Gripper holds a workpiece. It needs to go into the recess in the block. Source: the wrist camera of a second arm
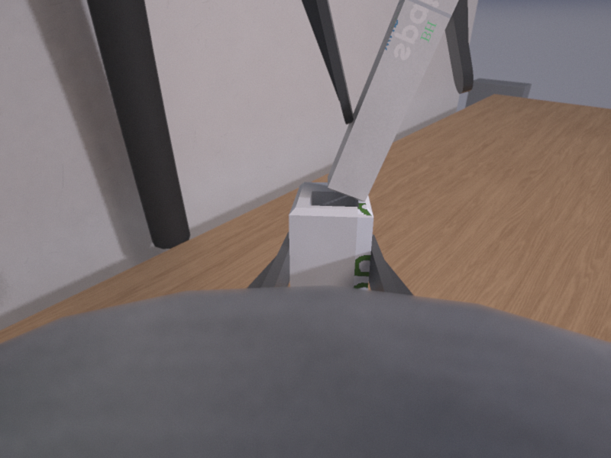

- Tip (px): (344, 189)
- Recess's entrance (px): (334, 198)
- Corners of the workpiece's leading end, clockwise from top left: (328, 178), (359, 190), (362, 201), (328, 189)
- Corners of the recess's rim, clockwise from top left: (312, 191), (356, 192), (359, 207), (308, 205)
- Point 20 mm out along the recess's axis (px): (335, 143)
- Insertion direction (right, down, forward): [0.00, 0.92, 0.38]
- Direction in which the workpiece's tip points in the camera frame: [-0.35, 0.85, 0.39]
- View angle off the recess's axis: 72°
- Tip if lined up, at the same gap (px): (334, 191)
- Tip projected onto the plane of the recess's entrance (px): (344, 197)

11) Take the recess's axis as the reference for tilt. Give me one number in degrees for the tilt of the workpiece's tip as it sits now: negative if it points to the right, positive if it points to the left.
+20°

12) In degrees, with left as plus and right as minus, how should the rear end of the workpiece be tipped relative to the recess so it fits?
+20°

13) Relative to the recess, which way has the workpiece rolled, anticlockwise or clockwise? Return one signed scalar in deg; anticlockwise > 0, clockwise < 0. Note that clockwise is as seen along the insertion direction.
2

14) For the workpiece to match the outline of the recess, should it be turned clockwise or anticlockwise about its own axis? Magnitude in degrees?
Clockwise, 2°

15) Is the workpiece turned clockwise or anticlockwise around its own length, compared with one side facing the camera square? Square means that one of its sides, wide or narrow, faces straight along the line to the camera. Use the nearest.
Anticlockwise

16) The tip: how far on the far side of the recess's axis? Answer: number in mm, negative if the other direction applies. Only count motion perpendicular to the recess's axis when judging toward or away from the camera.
1.9

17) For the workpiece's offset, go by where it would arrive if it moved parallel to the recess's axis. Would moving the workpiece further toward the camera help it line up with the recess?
Yes
